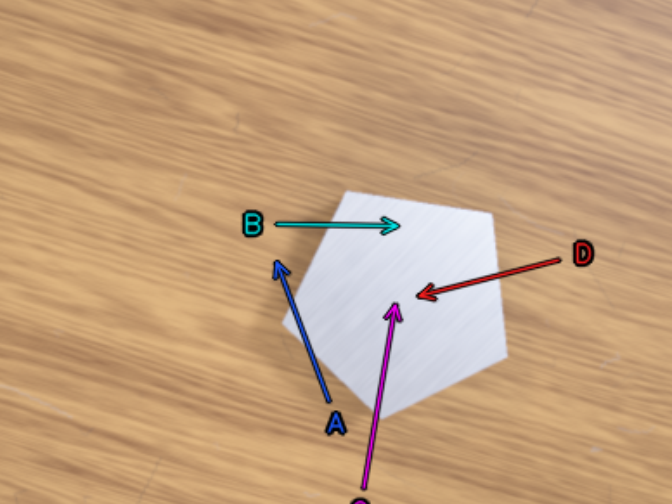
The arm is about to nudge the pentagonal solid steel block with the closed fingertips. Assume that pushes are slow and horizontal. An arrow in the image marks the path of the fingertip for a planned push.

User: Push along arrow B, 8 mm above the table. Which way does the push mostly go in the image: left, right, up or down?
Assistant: right

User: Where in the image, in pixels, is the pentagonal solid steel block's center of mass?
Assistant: (398, 300)

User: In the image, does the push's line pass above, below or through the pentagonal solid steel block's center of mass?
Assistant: Above it

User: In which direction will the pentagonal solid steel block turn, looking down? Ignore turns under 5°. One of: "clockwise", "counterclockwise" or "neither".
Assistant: clockwise
